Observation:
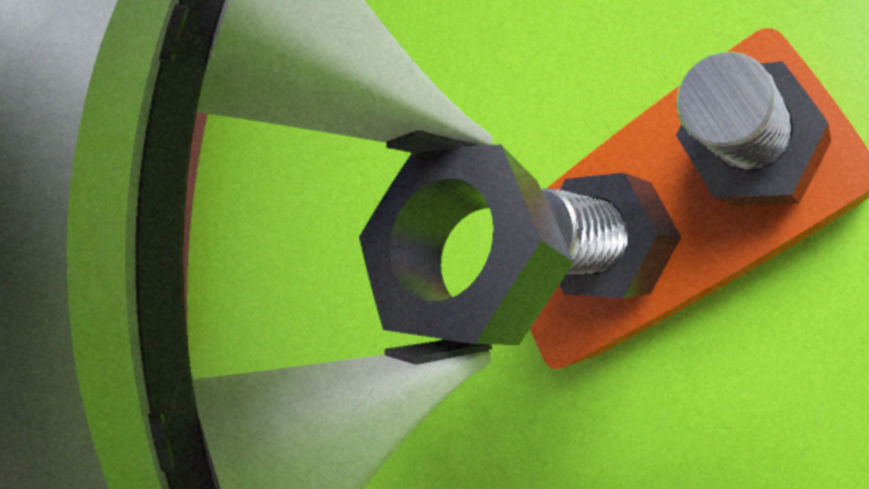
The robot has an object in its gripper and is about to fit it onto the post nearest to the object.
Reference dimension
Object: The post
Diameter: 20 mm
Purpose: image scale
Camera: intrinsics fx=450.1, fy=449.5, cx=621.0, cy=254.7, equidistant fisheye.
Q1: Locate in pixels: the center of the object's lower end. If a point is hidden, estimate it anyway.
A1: [485, 258]

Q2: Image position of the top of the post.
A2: [539, 231]

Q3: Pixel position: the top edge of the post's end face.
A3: [541, 190]

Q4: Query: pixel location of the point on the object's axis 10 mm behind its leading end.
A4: [459, 247]

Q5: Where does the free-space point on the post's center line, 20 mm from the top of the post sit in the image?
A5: [473, 225]

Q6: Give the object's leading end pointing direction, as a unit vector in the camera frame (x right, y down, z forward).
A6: [0.19, 0.20, 0.96]

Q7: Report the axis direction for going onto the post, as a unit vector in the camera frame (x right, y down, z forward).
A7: [0.48, 0.01, 0.88]

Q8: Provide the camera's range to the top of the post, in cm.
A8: 10.0 cm

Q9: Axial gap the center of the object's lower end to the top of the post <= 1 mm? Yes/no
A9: No

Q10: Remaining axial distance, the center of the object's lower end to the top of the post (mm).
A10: 15.7 mm

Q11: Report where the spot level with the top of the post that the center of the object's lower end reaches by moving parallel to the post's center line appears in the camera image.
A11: [535, 258]

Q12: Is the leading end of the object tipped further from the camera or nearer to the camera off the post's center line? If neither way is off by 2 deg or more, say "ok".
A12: Further

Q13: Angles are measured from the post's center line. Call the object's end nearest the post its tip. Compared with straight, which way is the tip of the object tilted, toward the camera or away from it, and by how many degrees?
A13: Away from the camera, 17°

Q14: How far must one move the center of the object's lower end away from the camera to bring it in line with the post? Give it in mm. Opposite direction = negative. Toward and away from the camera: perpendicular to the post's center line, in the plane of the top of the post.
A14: -0.9
